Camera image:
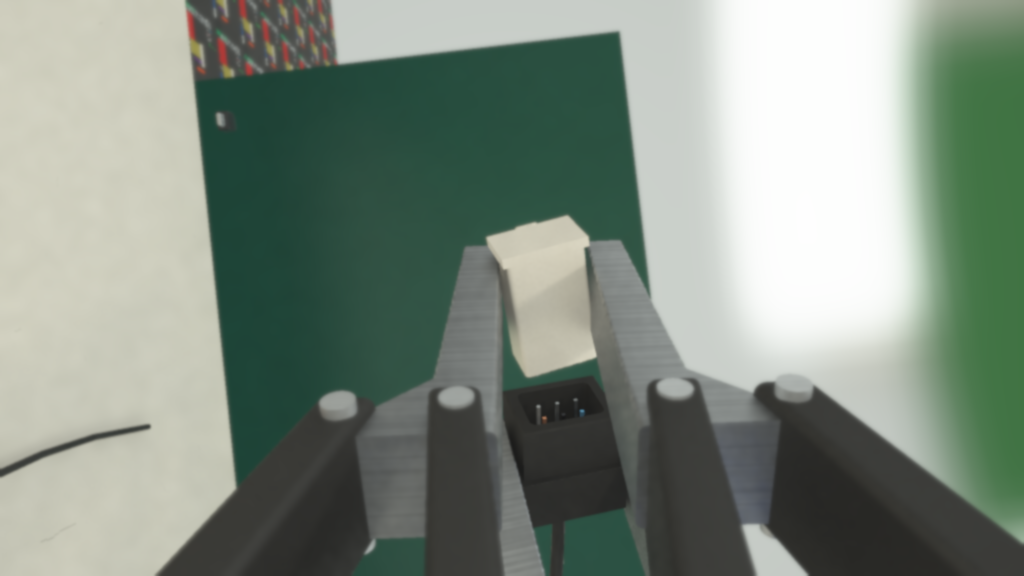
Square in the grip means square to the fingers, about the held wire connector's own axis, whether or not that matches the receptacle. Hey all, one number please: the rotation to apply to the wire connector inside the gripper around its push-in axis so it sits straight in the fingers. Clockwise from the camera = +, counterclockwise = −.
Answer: 16°

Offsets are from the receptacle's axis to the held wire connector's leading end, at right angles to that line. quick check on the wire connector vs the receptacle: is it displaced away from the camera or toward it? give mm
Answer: away from the camera, 3 mm

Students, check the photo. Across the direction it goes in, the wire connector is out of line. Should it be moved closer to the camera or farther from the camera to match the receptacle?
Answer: Closer

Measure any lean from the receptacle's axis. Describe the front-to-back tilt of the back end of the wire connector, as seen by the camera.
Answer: Leaning toward the camera

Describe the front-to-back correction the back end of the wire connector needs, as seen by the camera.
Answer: Leaning away from the camera

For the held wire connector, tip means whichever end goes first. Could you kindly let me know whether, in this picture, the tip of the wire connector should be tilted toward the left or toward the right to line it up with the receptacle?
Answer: The tip should be tilted toward the left.

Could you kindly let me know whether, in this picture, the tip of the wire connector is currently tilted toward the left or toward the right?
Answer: The tip is tilted toward the right.

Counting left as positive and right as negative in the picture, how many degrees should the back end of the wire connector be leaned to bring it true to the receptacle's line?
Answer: -8°

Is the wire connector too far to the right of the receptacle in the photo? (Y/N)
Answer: N

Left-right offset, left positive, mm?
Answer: 1 mm
